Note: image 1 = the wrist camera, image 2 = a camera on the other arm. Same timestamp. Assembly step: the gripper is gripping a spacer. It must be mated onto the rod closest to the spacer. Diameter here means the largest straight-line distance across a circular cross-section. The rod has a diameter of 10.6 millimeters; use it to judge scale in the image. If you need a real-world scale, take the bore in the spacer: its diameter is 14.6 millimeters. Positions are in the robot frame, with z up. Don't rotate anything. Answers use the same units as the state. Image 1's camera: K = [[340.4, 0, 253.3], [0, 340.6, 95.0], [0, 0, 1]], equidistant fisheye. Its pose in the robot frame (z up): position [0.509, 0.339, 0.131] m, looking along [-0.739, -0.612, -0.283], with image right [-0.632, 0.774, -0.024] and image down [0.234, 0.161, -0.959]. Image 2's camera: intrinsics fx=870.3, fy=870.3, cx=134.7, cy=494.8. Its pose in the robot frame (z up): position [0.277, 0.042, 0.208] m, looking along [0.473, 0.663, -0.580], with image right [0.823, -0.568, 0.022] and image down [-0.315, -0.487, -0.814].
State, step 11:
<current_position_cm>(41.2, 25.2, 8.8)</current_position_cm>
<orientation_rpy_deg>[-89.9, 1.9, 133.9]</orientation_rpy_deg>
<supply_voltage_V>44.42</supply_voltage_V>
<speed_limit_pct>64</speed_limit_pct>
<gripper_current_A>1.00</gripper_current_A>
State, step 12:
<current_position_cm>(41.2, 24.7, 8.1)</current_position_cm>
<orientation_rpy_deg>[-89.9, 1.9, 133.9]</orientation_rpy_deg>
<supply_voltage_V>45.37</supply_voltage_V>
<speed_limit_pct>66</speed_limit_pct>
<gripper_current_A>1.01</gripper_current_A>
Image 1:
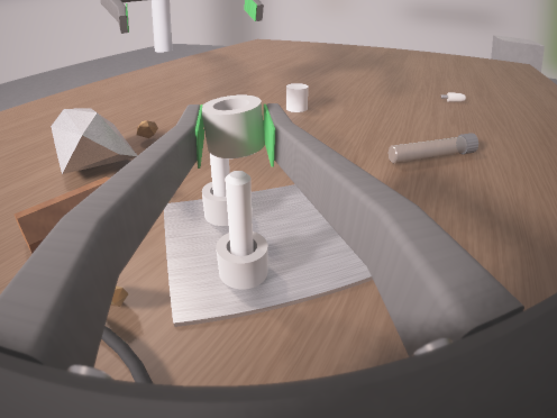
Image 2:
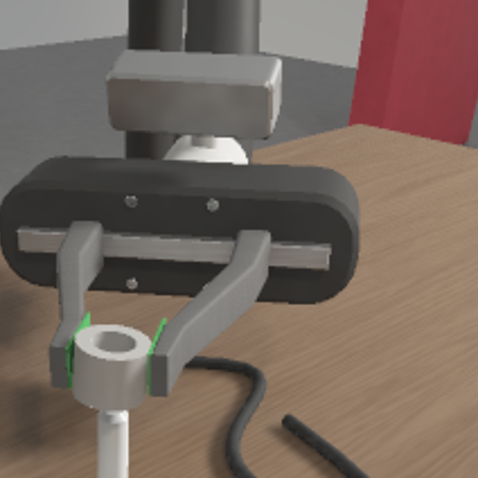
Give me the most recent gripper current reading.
1.01 A
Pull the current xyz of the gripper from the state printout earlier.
(41.2, 24.7, 8.1)
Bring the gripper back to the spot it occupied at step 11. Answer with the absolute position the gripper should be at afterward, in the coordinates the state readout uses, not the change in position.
(41.2, 25.2, 8.8)
